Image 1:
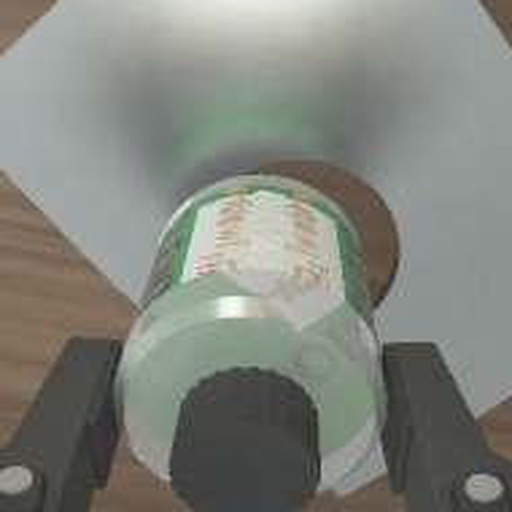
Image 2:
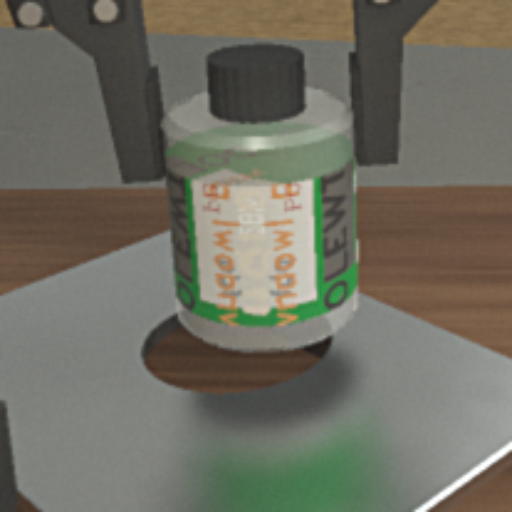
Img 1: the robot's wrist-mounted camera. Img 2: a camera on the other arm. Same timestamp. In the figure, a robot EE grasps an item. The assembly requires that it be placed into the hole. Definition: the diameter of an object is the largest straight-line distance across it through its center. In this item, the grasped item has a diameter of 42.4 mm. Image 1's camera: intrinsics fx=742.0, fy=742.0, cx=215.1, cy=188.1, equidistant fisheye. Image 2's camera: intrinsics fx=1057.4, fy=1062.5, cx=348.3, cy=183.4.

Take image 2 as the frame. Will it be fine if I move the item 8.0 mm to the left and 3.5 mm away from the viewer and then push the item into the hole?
Not yet. Tilt the item's back end 2° to the left, pivoting on its leading end. Then make that move, and slide it straight in.
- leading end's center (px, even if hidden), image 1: (260, 265)
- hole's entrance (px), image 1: (297, 258)
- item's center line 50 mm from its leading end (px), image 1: (248, 423)
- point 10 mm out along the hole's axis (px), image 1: (299, 280)
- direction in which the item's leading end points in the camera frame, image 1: [0.09, -0.39, 0.92]
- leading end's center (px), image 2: (268, 310)
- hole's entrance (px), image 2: (237, 340)
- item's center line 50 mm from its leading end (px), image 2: (257, 107)
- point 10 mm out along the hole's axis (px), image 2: (233, 303)
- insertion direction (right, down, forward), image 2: [0.05, 0.93, 0.37]
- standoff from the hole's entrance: 9.0 mm
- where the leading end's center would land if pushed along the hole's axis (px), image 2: (271, 343)
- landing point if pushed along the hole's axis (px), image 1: (260, 246)
